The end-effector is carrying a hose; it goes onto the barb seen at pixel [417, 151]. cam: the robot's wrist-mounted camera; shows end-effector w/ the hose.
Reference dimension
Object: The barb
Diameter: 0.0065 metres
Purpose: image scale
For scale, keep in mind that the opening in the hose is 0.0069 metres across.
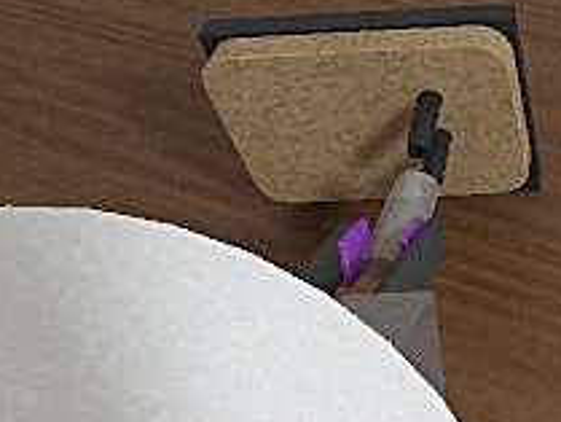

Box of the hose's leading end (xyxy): [396, 169, 440, 200]
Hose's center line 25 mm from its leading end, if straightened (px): (399, 265)
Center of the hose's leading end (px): (418, 185)

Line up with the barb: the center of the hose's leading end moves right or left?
Left

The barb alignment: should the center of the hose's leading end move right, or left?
Left

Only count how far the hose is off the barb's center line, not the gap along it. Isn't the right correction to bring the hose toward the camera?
Yes

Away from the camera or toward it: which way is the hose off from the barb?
away
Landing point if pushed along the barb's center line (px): (423, 165)
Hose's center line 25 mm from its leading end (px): (386, 265)

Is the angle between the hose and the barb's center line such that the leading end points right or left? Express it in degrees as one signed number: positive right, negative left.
6.4
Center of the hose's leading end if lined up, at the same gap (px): (412, 170)
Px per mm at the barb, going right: 4.2
